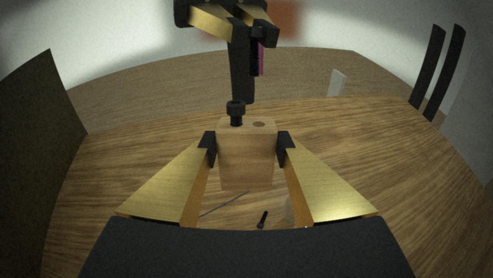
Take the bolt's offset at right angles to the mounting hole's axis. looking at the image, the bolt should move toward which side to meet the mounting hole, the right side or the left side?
the right side

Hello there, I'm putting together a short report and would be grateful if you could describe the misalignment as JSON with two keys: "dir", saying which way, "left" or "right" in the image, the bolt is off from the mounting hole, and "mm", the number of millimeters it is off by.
{"dir": "left", "mm": 3.9}

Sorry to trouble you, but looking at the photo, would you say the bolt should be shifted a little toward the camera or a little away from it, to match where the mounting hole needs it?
toward

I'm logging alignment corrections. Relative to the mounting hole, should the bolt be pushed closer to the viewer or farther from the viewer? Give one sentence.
It should be pushed closer to the viewer.

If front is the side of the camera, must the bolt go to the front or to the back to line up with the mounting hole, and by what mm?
To the front, 15.0 mm.
